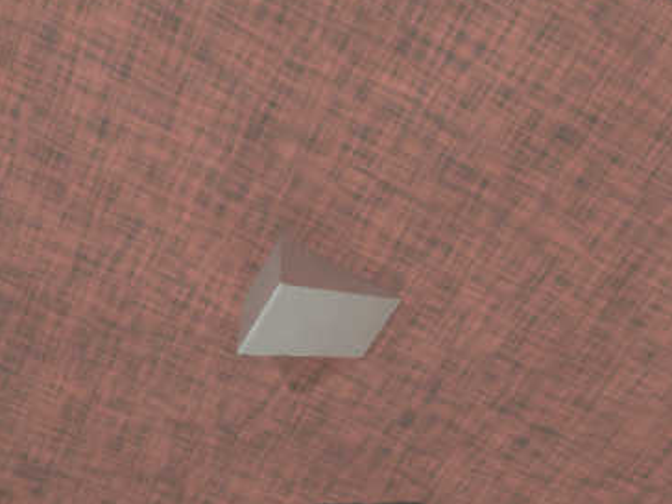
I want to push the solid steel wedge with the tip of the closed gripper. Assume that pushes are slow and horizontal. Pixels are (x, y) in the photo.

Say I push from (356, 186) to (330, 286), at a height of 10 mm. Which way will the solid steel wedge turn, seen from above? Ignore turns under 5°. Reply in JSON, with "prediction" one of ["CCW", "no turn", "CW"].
{"prediction": "CW"}
